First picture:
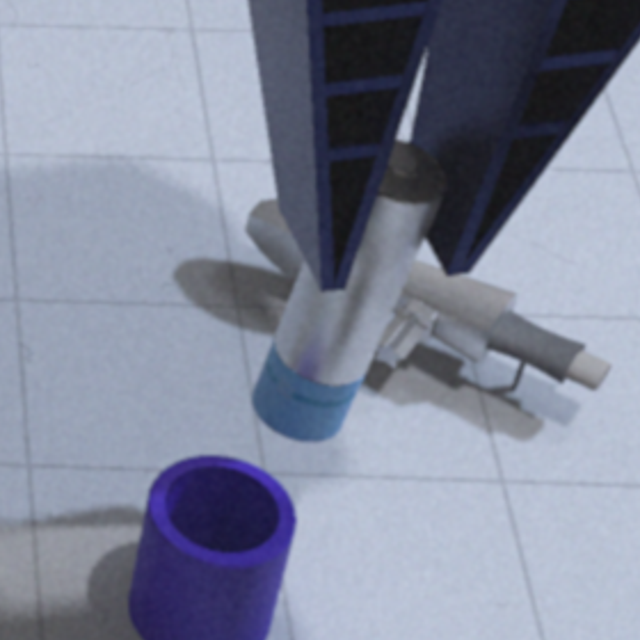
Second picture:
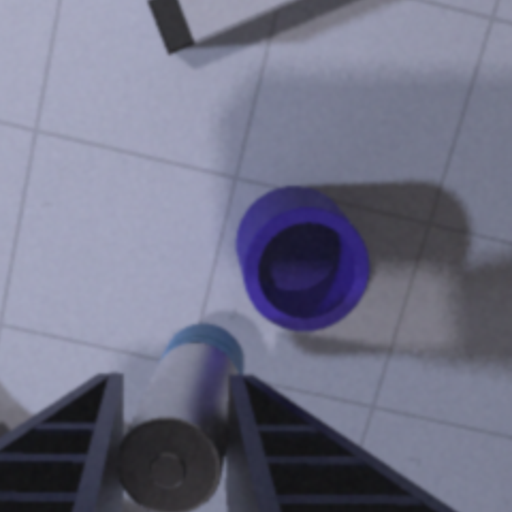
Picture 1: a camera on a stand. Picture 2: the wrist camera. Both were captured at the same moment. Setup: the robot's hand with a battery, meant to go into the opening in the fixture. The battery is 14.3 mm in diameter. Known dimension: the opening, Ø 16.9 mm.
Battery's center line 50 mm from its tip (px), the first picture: (397, 168)
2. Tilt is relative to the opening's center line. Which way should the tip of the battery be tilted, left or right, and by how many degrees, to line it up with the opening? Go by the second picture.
Left, 6 degrees
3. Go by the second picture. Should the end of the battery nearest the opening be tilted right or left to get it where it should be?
left
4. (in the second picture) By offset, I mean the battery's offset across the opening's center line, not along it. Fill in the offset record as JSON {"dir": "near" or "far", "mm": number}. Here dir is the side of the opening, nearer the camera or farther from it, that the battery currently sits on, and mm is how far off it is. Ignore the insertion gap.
{"dir": "far", "mm": 11}
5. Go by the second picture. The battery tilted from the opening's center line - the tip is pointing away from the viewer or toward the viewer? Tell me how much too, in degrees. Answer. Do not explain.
Away, 3°
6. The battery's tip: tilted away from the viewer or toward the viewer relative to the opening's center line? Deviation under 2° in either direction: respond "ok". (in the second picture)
Away
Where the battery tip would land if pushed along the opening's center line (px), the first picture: (295, 413)
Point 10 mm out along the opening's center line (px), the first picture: (232, 464)
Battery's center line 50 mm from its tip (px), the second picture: (168, 468)
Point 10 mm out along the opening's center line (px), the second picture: (313, 284)
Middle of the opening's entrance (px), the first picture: (222, 508)
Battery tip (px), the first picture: (296, 409)
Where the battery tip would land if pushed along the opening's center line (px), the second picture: (204, 360)
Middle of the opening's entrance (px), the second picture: (306, 271)
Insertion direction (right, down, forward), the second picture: [-0.01, -0.34, 0.94]
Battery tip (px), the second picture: (204, 362)
